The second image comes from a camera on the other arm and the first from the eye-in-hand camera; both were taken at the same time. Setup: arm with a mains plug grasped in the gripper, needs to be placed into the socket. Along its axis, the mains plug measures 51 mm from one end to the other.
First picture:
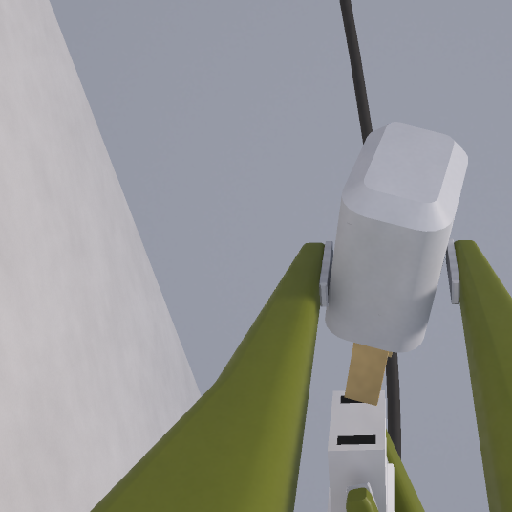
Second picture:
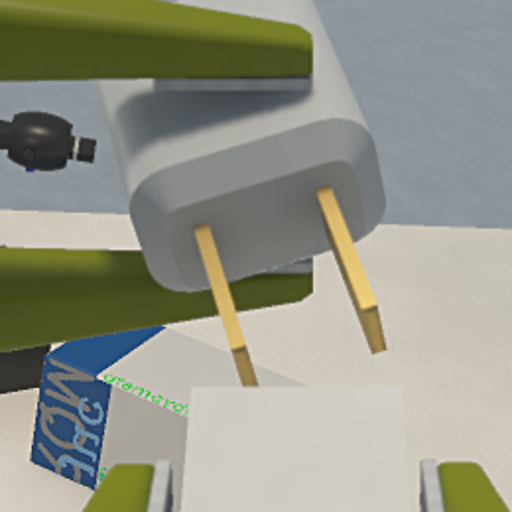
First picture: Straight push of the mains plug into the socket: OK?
No. Swing the mains plug's back end 9 deg to the left and 14 deg further from the camera, pivoting on its leading end. Turn it 12 deg anticlockwise, as seen from its back end. Shift the mains plug 2.5 mm to the left and 1.2 mm nearer to the camera. Then guide it straight in.
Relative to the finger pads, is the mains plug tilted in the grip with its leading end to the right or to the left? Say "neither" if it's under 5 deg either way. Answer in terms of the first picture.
Left
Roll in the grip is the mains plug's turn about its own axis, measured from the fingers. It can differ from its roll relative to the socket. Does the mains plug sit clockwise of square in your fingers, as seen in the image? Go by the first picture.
Yes
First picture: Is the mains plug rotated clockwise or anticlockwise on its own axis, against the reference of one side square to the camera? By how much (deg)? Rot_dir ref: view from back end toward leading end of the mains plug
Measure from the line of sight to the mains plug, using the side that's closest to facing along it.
5 deg clockwise
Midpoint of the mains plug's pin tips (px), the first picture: [369, 375]
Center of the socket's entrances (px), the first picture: [357, 418]
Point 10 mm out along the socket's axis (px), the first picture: [355, 376]
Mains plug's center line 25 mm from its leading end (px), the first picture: [387, 281]
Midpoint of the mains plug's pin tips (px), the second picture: [311, 352]
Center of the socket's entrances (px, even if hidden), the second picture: [296, 434]
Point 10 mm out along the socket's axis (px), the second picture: [296, 369]
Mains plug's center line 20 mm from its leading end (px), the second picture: [263, 217]
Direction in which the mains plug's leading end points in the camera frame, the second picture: [0.25, 0.71, -0.66]
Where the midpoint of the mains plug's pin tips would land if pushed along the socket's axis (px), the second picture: [311, 412]
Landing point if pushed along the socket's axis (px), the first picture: [370, 414]
